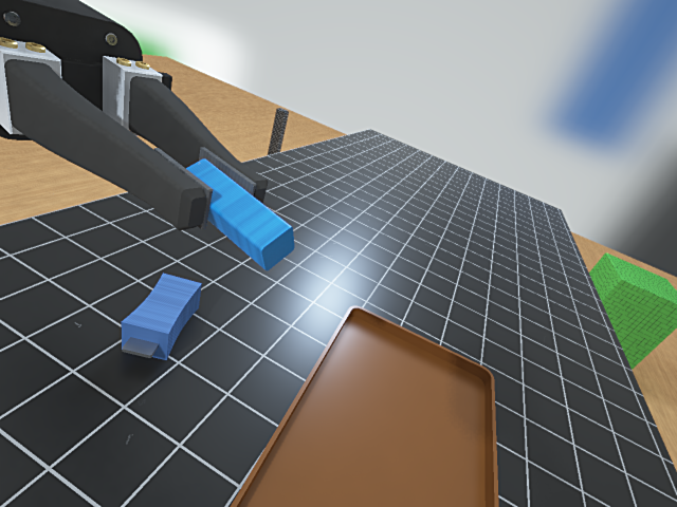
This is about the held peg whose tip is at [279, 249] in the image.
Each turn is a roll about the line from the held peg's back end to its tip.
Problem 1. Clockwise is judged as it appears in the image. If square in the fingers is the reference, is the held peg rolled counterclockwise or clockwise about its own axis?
Counterclockwise
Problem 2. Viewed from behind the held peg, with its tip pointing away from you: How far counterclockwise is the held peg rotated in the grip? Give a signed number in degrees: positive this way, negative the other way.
-28.2
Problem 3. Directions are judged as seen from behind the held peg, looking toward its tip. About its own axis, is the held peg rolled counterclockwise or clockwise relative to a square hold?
Clockwise
